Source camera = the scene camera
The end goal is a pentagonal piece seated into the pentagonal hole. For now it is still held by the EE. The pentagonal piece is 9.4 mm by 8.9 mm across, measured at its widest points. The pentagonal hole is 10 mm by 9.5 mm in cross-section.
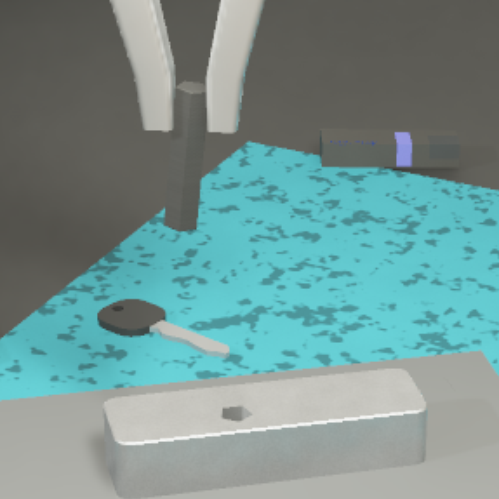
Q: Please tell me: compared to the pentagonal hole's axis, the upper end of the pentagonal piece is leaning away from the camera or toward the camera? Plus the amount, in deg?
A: 1 degree away
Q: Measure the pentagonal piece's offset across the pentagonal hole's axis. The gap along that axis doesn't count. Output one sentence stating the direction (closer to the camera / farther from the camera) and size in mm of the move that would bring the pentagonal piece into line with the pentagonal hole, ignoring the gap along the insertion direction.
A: Move it 2.6 mm farther from the camera.
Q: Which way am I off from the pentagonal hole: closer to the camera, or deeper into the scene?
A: Closer to the camera.
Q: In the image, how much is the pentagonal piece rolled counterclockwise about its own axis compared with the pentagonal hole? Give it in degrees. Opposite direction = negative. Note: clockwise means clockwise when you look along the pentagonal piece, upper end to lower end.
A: -16
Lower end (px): (180, 225)
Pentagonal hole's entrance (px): (235, 413)
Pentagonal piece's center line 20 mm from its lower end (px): (186, 161)
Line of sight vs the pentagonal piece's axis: 67 degrees
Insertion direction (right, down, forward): [-0.08, 0.88, 0.48]
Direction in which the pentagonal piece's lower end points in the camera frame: [-0.16, 0.88, 0.44]
